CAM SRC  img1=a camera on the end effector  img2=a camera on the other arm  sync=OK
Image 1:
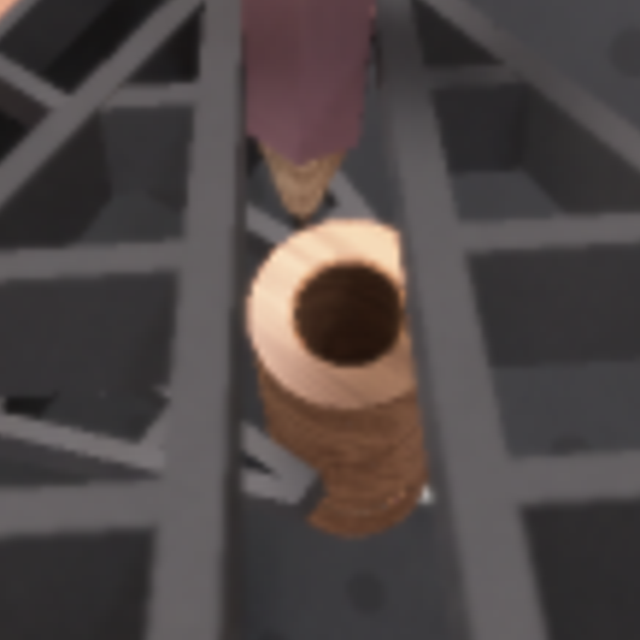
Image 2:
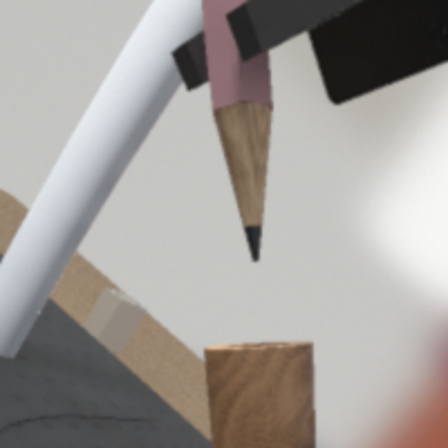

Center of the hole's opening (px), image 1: x=349, y=311
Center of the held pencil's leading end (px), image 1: x=300, y=225
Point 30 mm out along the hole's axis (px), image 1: x=346, y=172
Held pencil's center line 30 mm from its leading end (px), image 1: x=308, y=54
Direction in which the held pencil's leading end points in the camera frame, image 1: [-0.03, 0.45, 0.89]
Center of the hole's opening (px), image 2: x=258, y=344
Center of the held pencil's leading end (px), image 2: x=255, y=262
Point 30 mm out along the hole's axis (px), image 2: x=248, y=161
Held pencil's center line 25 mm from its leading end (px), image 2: x=241, y=90
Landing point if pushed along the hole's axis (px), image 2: x=260, y=346
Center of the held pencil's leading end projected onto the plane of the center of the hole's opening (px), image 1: x=305, y=285
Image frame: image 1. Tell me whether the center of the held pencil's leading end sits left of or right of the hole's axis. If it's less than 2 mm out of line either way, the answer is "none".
Left
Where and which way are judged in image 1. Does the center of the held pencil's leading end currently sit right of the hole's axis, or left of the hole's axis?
Left
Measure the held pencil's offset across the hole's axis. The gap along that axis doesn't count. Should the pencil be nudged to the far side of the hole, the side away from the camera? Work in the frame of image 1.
No
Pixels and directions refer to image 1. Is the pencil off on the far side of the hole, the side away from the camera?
Yes
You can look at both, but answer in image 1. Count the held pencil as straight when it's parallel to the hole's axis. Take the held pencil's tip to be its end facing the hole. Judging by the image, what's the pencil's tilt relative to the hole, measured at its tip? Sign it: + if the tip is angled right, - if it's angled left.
-3°
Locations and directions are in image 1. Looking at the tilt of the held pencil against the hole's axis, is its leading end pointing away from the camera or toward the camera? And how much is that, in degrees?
0°
